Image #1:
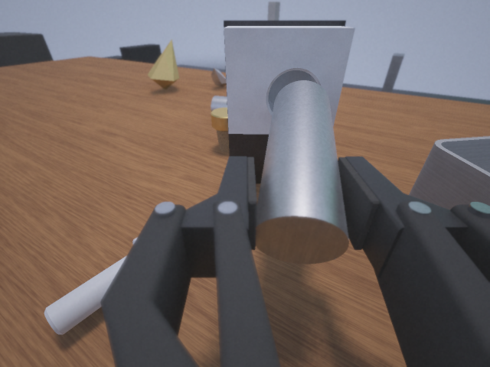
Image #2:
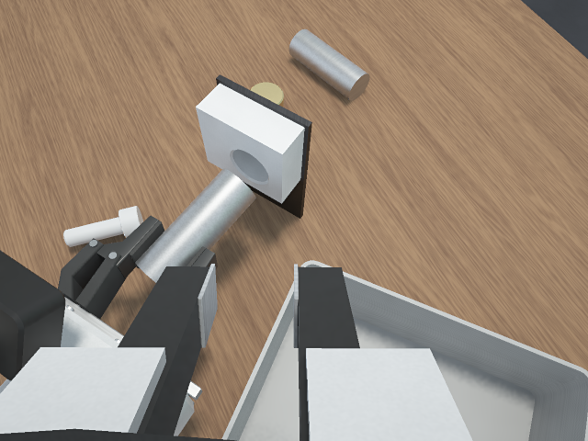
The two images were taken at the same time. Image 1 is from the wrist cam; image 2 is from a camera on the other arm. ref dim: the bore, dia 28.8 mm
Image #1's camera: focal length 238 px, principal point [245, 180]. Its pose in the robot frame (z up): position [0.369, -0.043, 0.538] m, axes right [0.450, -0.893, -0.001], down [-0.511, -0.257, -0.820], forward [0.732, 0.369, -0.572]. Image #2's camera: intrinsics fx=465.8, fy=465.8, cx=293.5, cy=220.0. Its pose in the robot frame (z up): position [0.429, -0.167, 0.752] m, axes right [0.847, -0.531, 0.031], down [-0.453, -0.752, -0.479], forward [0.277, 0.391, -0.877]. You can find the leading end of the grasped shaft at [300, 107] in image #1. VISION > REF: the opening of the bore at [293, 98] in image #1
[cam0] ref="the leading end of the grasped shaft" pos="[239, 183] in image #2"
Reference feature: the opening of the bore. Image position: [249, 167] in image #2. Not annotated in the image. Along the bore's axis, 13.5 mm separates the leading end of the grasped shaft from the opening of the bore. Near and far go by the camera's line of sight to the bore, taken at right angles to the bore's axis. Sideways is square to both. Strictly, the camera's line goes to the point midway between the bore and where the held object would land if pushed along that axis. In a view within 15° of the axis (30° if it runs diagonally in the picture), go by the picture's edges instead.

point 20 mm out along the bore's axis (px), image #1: [299, 109]
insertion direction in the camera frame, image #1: [0.03, -0.57, 0.82]
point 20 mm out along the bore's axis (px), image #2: [231, 188]
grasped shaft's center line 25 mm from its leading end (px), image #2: [213, 212]
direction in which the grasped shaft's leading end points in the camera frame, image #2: [0.65, -0.74, 0.18]
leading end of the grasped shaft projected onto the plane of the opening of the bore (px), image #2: [251, 169]
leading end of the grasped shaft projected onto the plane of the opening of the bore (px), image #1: [297, 99]

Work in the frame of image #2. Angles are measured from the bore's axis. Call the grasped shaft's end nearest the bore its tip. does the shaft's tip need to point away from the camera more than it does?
yes

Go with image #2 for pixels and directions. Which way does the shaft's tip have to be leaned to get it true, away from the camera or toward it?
Away
